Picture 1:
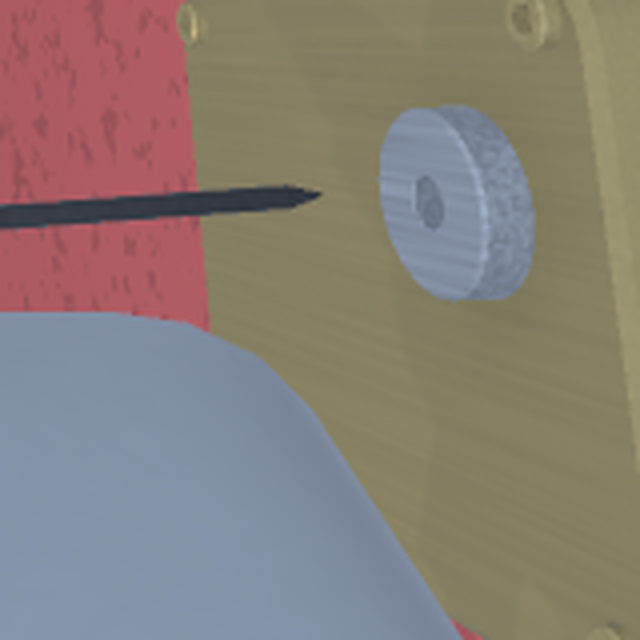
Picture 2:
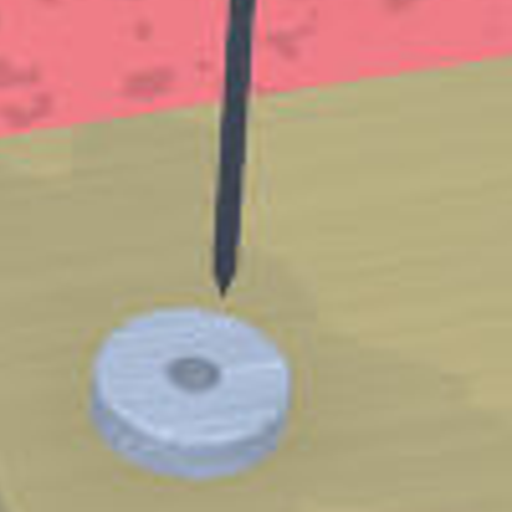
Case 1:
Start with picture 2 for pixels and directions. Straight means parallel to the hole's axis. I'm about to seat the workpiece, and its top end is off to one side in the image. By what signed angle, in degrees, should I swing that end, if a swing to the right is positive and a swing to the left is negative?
4°

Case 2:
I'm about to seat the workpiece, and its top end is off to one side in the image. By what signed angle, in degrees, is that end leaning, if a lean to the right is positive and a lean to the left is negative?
-4°

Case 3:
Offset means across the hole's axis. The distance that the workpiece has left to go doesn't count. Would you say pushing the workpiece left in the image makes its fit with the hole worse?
No
